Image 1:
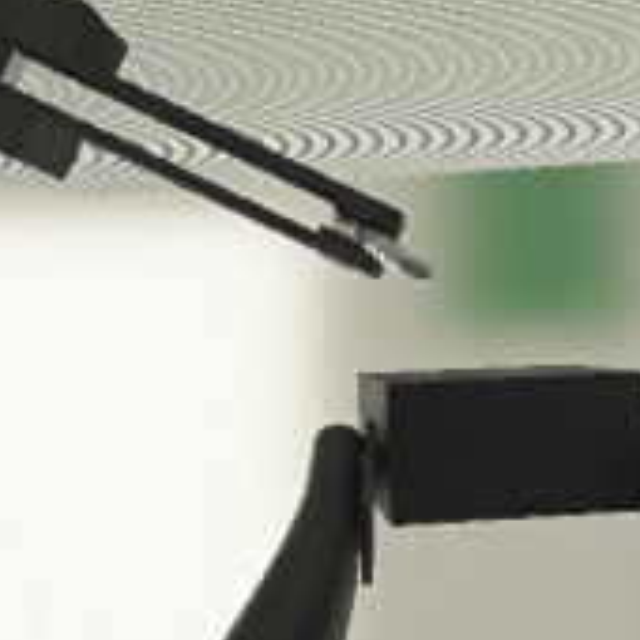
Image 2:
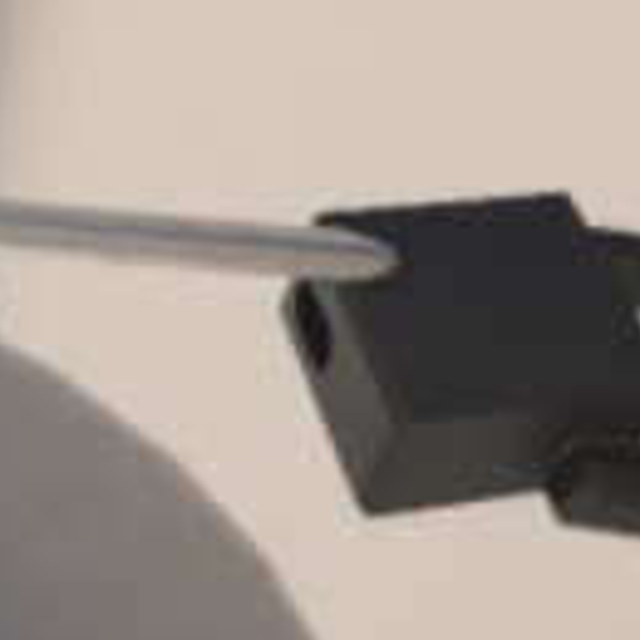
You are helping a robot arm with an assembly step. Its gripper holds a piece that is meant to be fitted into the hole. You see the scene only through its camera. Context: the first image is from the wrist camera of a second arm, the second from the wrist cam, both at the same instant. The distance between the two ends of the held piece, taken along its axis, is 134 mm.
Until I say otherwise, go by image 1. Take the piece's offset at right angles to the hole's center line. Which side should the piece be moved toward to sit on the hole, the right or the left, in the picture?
right
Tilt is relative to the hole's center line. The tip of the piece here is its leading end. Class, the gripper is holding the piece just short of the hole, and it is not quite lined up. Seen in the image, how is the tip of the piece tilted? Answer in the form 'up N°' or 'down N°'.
down 10°
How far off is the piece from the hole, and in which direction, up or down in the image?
24.2 mm up
